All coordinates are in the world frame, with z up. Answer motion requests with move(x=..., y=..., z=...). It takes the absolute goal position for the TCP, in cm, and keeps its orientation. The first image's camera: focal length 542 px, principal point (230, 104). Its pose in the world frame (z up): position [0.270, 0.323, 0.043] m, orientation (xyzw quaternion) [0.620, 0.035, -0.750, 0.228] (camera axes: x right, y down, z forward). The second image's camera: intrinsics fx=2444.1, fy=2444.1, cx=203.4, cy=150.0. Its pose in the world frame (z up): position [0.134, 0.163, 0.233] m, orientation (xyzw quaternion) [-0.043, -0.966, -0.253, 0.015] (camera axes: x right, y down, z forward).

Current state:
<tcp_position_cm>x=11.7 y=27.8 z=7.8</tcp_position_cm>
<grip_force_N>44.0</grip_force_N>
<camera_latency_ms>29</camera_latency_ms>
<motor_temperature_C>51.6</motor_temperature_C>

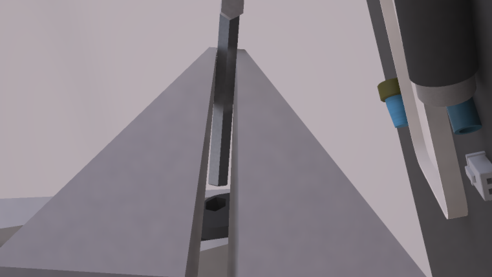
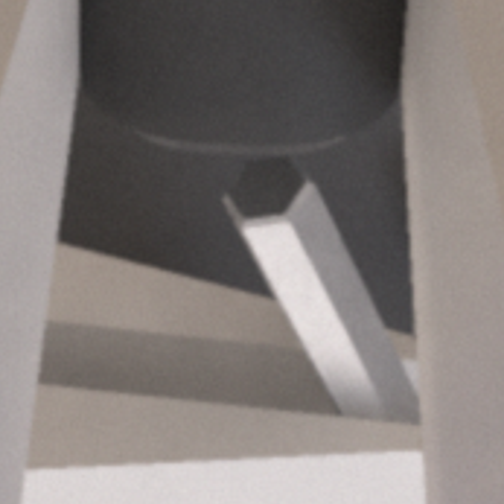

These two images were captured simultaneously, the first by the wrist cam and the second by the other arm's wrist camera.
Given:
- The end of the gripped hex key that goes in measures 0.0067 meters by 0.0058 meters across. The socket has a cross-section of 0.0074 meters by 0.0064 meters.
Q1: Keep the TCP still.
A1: move(x=11.7, y=27.8, z=7.8)

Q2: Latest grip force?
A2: 44.0 N

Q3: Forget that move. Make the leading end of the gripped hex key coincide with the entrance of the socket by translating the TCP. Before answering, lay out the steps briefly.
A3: Now at x=11.7 y=27.8 z=7.8
Move by x=-0.2 y=-0.8 z=0.3
x: 11.7 - 0.2 = 11.5
y: 27.8 - 0.8 = 27.0
z: 7.8 + 0.3 = 8.1
Answer: move(x=11.5, y=27.0, z=8.1)
